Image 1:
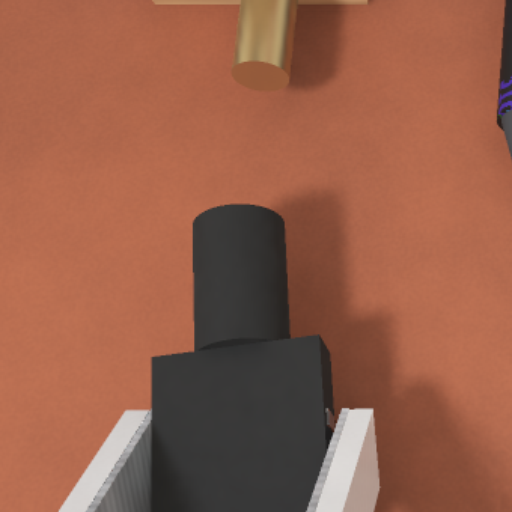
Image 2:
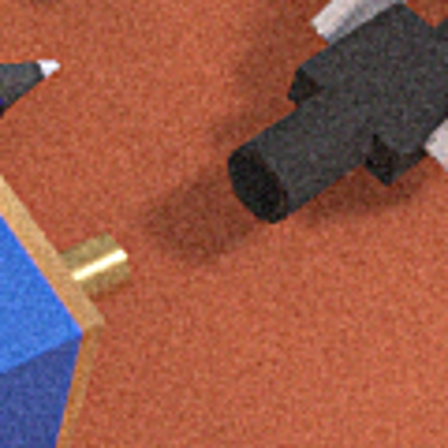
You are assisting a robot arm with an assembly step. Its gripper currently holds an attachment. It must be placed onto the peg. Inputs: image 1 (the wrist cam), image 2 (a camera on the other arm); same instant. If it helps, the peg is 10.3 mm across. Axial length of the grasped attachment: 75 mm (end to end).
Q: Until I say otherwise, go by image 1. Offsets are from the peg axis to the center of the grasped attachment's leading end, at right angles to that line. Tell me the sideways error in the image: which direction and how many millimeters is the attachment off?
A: Left, 0.7 mm
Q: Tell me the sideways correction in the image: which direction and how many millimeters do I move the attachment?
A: Right, 0.7 mm
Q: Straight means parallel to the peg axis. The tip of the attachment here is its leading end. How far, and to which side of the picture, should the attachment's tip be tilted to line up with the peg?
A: 7° to the right
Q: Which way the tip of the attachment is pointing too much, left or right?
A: It points too much to the left.
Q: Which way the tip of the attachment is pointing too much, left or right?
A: It points too much to the left.
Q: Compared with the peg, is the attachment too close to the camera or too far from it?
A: Too close
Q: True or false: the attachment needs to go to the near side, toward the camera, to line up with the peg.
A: False
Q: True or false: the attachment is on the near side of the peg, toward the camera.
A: True
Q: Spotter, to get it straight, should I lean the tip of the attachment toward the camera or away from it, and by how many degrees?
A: Toward the camera, 3°
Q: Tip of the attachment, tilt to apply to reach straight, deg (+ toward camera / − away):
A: 3°
